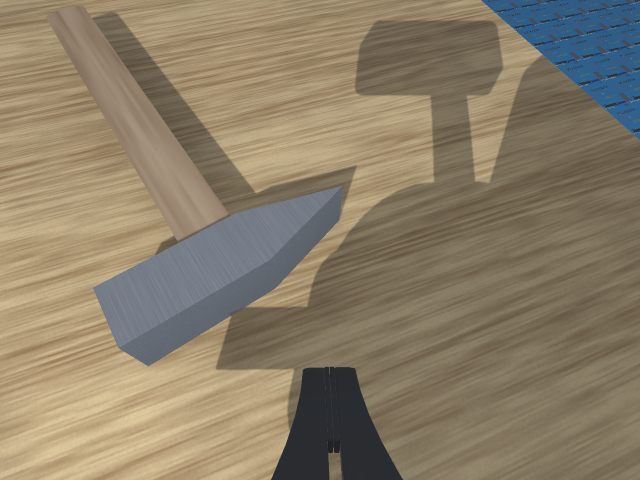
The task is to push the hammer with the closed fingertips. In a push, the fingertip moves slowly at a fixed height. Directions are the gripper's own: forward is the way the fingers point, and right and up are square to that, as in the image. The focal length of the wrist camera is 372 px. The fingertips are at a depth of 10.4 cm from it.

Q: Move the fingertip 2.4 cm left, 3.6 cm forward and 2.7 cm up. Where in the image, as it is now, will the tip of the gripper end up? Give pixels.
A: (253, 235)

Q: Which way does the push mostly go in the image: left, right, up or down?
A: up

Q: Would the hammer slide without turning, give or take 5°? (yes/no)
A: no
